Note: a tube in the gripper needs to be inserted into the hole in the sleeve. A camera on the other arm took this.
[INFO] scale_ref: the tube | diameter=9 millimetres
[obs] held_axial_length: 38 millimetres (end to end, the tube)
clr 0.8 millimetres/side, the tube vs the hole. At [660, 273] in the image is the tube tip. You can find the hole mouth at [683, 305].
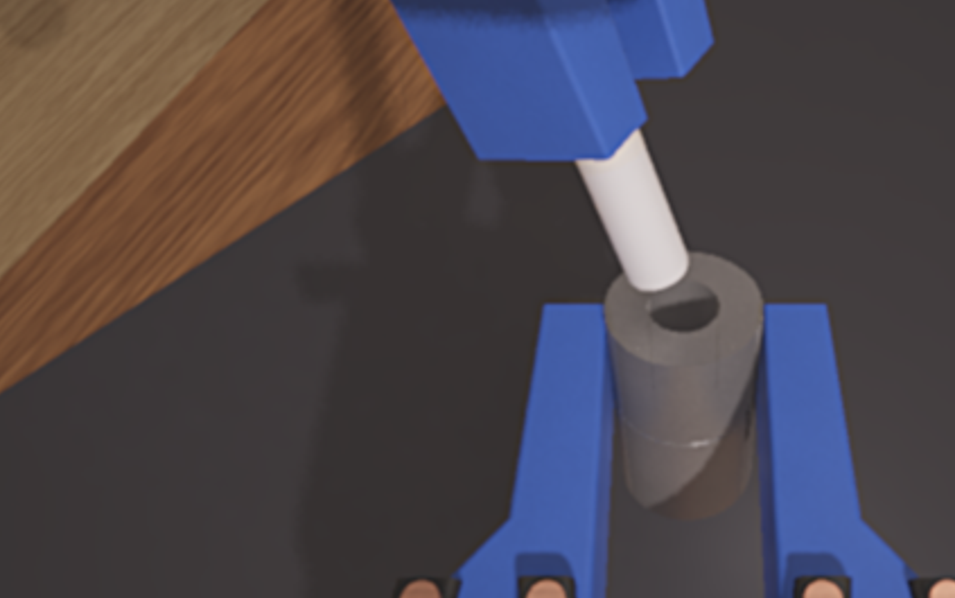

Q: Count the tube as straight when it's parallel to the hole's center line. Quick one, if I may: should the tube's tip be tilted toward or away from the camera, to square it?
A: Away

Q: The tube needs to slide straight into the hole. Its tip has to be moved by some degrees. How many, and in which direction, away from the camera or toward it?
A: 12 degrees, away from the camera.

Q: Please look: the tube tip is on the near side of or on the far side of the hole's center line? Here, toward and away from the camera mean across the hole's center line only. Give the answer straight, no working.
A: far side

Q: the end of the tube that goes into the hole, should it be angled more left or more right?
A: left
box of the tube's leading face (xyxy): [633, 256, 686, 290]
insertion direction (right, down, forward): [0.01, 0.68, 0.74]
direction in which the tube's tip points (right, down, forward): [0.32, 0.76, 0.56]
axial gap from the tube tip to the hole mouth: 4.1 mm
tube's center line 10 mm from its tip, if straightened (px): [657, 219]
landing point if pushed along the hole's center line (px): [661, 293]
